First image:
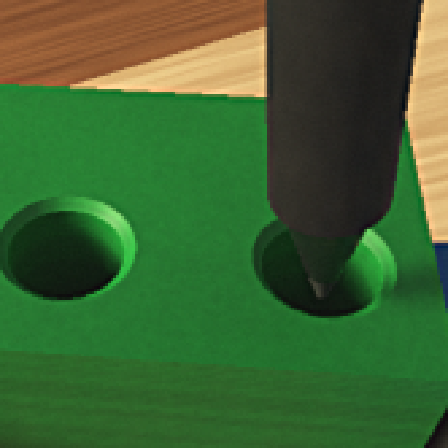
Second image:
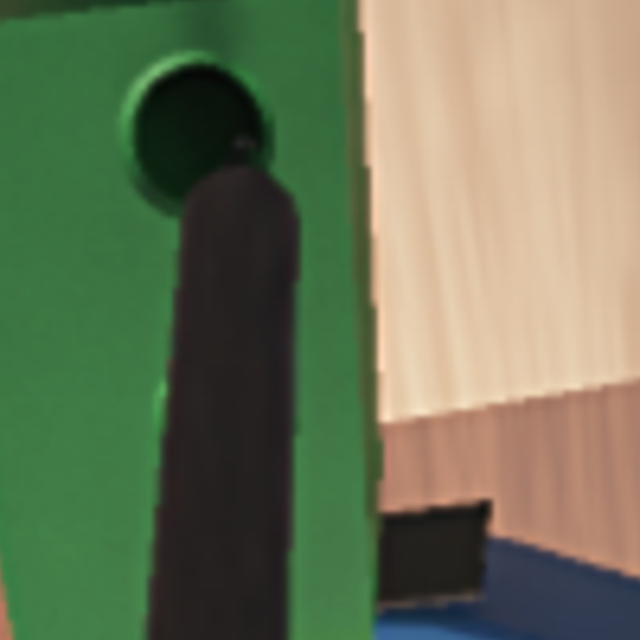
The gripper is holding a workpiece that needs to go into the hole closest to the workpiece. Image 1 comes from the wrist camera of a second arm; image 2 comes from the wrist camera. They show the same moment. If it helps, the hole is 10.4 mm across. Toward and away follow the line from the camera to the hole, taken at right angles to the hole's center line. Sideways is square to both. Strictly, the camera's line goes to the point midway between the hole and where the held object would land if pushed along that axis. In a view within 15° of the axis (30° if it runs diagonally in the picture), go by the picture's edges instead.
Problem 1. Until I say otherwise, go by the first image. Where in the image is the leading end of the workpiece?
(322, 294)
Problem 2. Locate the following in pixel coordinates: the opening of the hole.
(323, 262)
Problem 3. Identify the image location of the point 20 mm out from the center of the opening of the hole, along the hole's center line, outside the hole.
(381, 73)
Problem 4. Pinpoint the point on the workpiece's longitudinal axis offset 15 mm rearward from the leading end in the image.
(331, 165)
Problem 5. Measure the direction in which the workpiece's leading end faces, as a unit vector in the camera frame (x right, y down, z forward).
[0.16, 0.61, 0.77]
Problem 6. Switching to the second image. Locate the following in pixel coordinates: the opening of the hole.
(196, 139)
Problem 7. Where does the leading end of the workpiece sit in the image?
(244, 141)
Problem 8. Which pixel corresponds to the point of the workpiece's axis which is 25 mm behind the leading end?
(234, 323)
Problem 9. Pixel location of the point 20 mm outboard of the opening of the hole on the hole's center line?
(171, 239)
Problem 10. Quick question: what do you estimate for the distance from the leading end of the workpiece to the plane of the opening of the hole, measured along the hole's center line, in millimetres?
0.2
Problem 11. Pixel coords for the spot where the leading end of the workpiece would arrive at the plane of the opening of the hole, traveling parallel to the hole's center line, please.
(245, 140)
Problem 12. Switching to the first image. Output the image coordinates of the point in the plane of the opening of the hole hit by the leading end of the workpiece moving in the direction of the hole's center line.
(321, 295)
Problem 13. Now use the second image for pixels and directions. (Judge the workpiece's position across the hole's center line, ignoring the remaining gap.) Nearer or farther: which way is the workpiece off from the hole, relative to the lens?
Nearer
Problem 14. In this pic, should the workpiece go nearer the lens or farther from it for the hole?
Farther
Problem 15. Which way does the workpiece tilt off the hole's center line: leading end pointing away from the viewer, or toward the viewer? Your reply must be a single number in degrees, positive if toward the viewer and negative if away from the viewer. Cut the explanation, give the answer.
8
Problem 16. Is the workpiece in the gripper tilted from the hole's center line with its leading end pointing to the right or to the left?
Left
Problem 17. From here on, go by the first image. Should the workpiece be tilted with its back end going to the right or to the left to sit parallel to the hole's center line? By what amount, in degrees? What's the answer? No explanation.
8° right
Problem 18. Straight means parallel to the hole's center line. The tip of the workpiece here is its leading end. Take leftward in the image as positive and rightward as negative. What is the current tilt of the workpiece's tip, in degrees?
-8°
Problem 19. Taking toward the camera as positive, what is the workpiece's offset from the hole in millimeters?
3.7 mm
